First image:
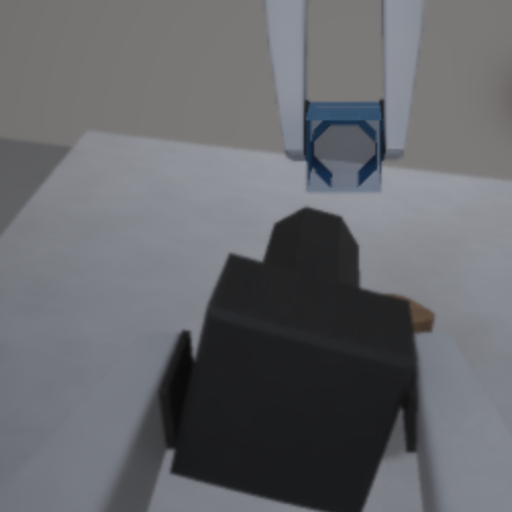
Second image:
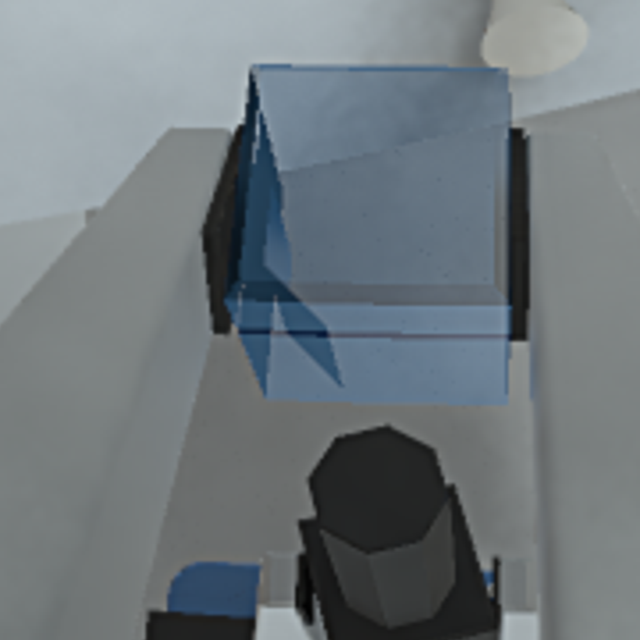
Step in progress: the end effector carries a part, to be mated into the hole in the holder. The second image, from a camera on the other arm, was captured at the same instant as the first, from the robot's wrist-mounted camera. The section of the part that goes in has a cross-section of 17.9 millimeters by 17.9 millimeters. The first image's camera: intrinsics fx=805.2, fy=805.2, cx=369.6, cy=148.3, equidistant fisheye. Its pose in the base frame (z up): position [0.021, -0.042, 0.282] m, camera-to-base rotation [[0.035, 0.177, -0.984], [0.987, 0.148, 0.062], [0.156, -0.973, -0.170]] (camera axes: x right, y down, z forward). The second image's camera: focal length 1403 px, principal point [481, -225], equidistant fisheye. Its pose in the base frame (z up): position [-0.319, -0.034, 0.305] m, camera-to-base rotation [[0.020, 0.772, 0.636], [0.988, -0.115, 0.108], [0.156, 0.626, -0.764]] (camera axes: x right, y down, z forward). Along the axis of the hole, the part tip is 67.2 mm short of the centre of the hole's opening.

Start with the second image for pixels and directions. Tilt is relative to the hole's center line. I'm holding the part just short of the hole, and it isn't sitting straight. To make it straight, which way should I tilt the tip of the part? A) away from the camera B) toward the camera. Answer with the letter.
B
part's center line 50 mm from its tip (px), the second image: [397, 580]

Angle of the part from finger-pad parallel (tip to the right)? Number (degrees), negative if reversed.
0
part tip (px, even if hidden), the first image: [312, 250]
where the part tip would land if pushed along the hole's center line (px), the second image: [327, 294]
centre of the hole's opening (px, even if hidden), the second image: [390, 295]
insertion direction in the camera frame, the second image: [0.00, -0.70, -0.71]
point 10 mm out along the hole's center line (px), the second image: [396, 335]
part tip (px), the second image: [377, 487]
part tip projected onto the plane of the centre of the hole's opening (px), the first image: [323, 156]
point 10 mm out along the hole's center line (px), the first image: [343, 167]
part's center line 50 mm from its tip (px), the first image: [295, 366]
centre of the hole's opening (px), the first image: [344, 156]
